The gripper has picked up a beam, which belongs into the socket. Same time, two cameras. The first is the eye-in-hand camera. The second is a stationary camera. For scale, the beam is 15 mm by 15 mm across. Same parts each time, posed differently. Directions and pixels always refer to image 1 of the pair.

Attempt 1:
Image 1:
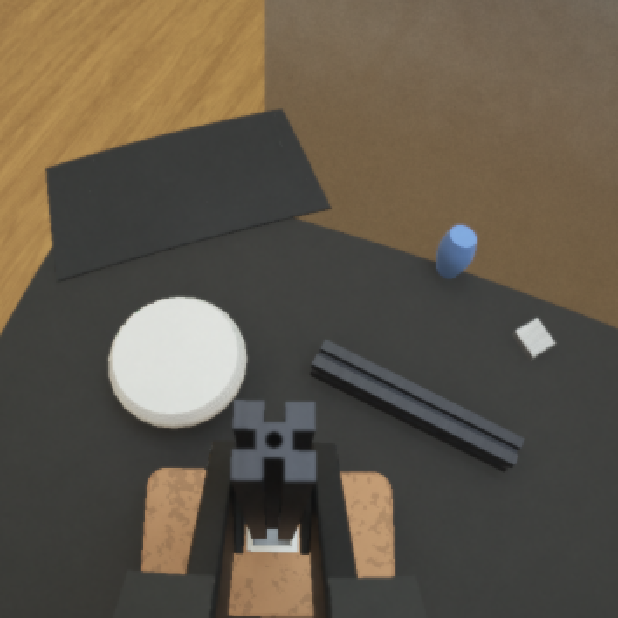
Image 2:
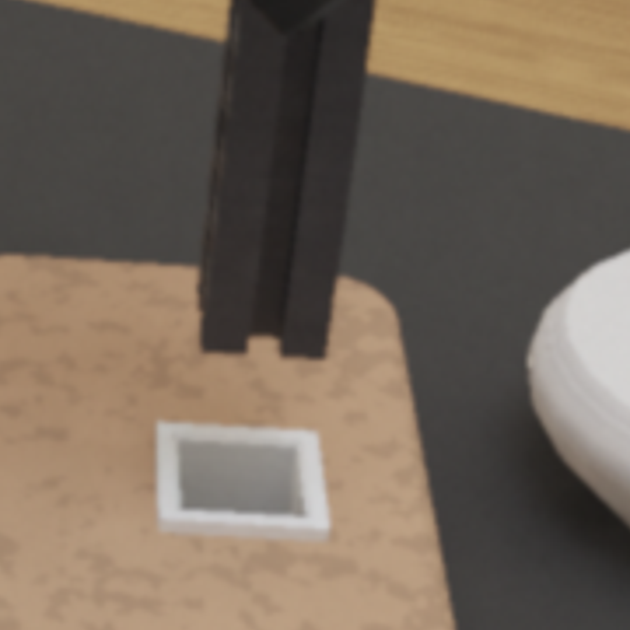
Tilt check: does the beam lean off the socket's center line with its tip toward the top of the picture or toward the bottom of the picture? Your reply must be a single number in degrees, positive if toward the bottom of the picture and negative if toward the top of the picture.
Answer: 0.0
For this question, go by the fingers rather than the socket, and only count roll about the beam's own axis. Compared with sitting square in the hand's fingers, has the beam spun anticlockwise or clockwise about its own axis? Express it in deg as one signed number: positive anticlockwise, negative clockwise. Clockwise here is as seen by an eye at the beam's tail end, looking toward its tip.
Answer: 0.0
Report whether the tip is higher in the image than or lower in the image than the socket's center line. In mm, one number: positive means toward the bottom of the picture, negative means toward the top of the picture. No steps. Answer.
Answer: 0.0

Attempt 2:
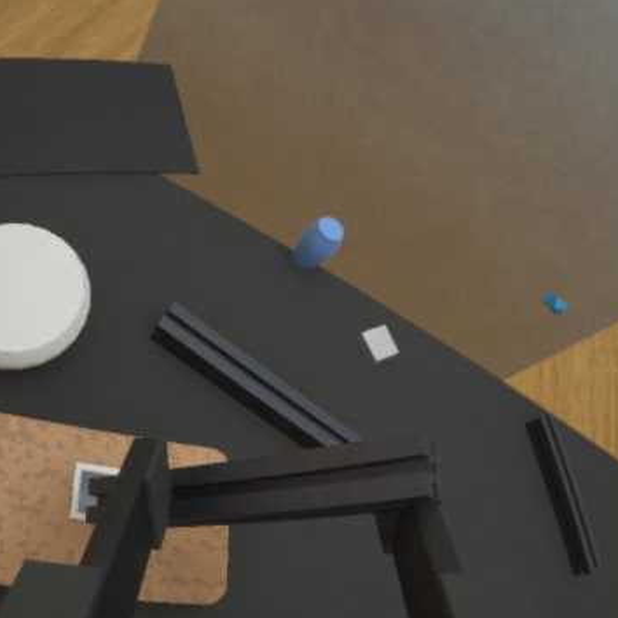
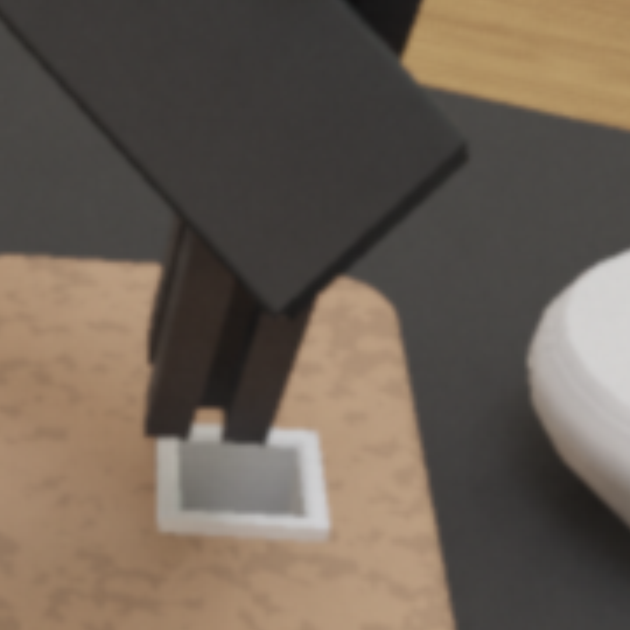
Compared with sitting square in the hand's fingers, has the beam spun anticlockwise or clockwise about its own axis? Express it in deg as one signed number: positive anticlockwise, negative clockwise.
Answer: 0.8
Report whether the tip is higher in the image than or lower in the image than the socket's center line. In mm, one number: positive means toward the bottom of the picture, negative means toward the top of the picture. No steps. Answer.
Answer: 5.6

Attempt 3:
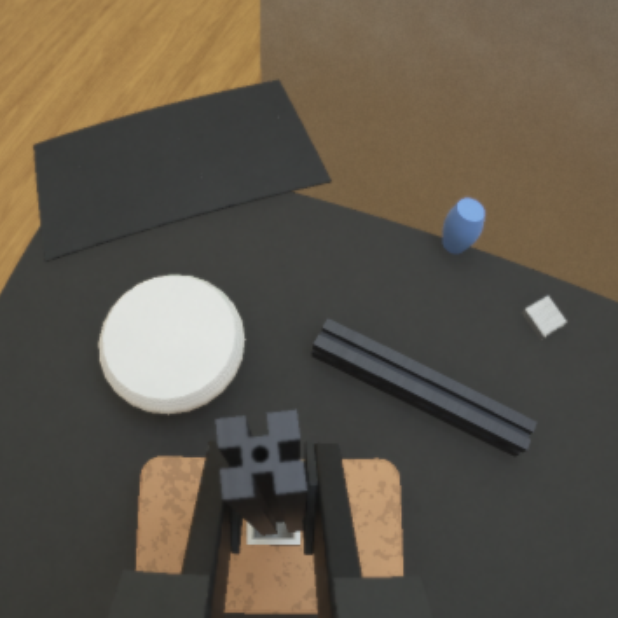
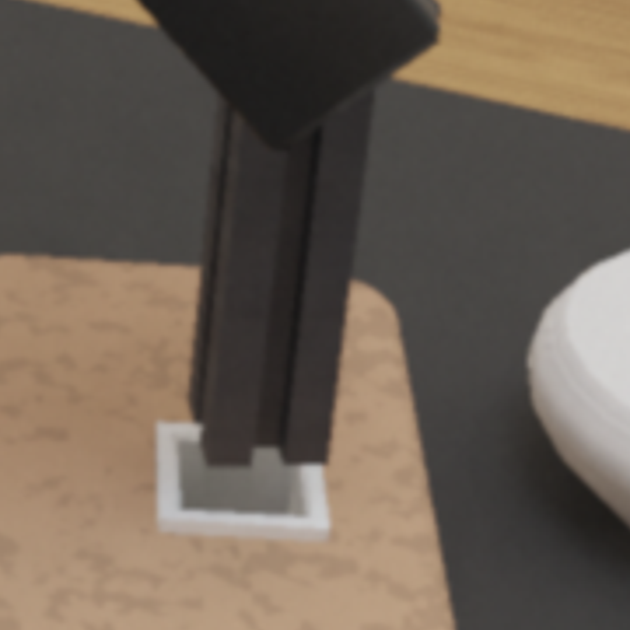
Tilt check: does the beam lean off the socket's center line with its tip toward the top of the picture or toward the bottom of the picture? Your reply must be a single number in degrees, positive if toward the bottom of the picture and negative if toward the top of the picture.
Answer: -0.5
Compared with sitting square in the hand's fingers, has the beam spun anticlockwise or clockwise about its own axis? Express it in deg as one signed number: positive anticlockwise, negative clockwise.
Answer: 7.4
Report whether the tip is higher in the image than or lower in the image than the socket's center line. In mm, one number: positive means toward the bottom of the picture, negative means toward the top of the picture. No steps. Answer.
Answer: -1.0

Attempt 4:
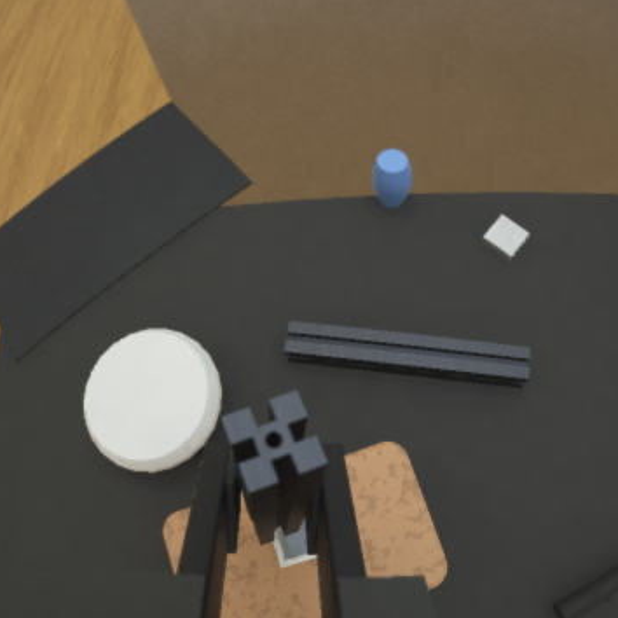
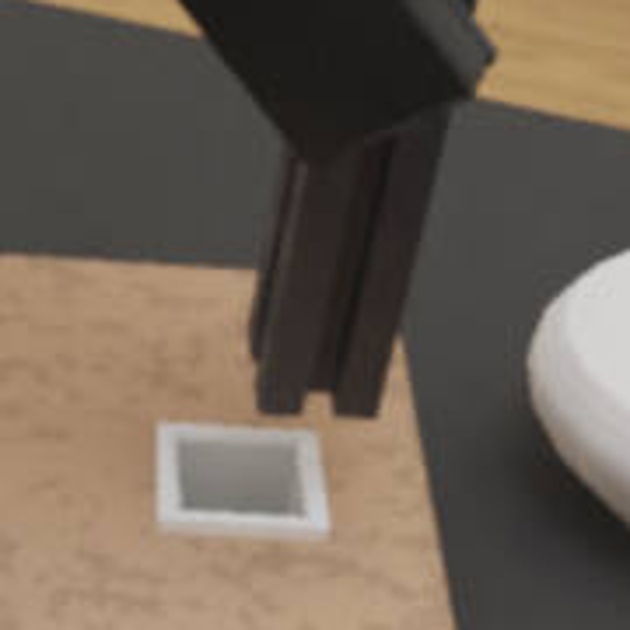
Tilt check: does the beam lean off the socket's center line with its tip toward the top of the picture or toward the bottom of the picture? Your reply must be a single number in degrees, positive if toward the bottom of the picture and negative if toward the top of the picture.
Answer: 5.0
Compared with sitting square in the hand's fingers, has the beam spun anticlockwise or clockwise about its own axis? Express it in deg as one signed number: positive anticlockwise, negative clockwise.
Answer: 22.2
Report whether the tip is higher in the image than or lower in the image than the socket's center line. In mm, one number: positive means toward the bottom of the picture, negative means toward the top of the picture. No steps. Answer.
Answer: -5.7
